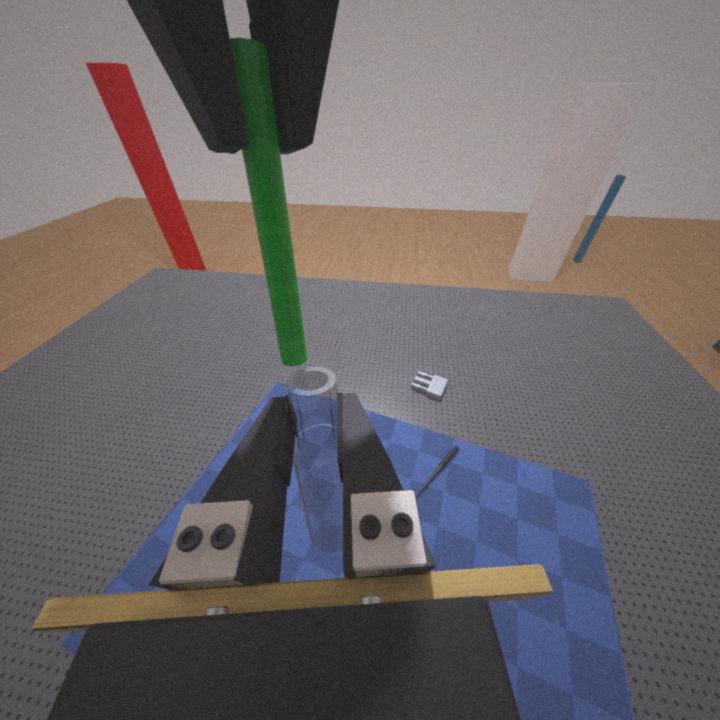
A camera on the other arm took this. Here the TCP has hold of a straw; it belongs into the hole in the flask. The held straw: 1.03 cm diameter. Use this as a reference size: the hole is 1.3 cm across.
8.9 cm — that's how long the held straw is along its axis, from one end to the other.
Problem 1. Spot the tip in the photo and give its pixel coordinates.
(294, 359)
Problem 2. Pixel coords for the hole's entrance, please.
(311, 380)
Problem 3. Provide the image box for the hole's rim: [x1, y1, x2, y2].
[293, 370, 328, 390]
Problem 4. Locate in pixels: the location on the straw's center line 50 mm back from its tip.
(272, 222)
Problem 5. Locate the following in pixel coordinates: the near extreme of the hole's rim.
(313, 390)
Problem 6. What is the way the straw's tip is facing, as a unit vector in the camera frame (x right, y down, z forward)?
[0.02, 0.86, 0.51]
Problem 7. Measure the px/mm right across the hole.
2.7
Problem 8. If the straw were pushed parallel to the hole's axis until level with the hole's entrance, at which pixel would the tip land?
(295, 365)
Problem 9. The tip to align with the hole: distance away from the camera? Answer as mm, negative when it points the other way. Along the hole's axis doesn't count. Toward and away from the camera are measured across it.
-12.4
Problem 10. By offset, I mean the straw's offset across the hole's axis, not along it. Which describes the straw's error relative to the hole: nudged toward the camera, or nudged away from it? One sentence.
It's nudged away from the camera.
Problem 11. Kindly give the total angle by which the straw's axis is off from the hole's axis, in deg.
0°
